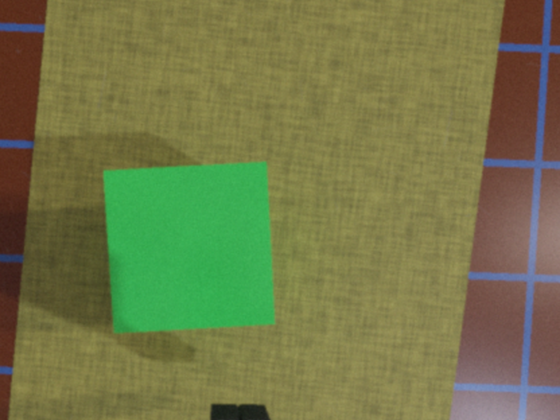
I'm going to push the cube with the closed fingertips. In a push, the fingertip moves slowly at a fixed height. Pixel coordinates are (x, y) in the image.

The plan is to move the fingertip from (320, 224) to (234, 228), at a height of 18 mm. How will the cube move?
It slides, and turns counterclockwise by about 10° (seen from above).
